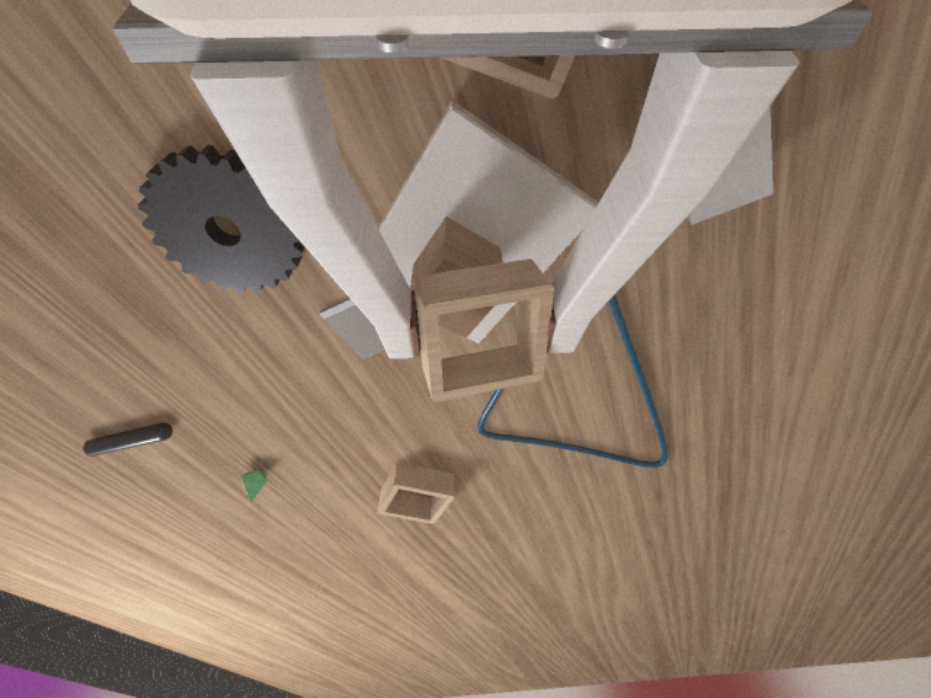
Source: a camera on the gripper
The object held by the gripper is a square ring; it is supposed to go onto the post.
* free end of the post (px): (455, 301)
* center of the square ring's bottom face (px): (475, 317)
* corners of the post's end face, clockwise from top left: (443, 259), (506, 293), (466, 338), (407, 309)
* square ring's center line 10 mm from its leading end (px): (484, 335)
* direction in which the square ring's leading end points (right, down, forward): [-0.25, -0.62, 0.74]
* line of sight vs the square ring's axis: 39°
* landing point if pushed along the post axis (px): (475, 306)

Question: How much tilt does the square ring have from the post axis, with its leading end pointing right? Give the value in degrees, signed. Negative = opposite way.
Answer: -14

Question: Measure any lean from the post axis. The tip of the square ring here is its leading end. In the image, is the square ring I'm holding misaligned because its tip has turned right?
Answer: No

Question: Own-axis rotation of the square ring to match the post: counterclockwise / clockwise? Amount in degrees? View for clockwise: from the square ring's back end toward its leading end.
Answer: 34° clockwise

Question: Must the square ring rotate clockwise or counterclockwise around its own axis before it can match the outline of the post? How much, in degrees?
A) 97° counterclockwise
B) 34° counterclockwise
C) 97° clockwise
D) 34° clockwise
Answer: D

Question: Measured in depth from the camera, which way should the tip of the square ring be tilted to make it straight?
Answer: Toward the camera

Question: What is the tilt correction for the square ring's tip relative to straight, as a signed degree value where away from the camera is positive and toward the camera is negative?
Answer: -4°

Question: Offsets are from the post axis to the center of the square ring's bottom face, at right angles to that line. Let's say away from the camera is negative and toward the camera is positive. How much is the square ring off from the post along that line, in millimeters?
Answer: -2 mm

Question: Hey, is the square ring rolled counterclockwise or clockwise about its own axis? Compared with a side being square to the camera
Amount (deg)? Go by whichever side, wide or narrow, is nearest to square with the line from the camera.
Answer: 20° clockwise
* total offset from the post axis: 7 mm
